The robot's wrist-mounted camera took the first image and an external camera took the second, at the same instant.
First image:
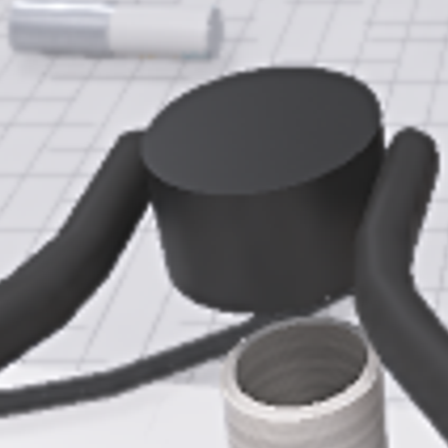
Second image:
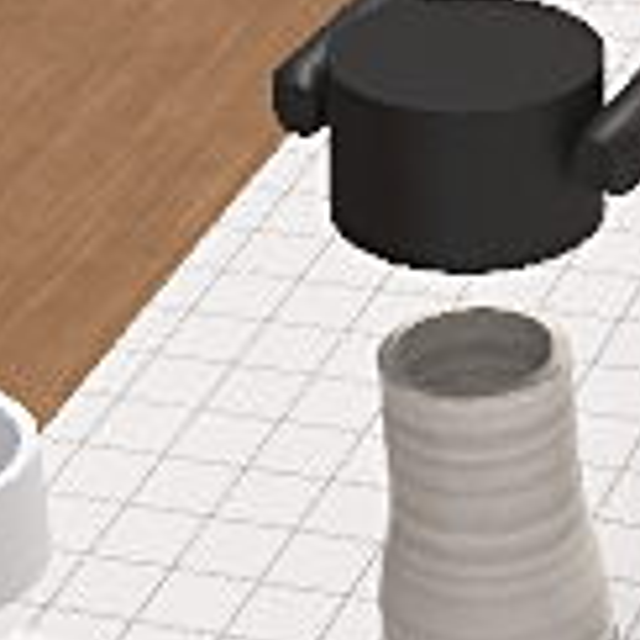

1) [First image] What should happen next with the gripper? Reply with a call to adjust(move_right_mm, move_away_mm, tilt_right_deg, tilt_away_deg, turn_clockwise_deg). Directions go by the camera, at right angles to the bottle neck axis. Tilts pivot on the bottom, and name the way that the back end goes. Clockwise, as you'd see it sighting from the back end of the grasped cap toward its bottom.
adjust(0.7, -1.9, 3, 1, 0)
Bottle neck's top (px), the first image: (301, 363)
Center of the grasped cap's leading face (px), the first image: (283, 243)
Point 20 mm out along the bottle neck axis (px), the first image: (286, 202)
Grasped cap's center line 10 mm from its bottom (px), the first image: (269, 161)
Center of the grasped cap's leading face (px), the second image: (467, 210)
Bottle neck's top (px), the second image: (473, 348)
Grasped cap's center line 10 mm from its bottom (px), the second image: (465, 98)
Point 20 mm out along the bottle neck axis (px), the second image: (455, 133)
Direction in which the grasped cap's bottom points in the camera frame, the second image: [0.04, 0.94, 0.34]
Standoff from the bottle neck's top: 1.4 cm
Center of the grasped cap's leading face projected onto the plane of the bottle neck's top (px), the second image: (480, 360)
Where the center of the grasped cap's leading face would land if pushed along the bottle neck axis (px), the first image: (293, 353)
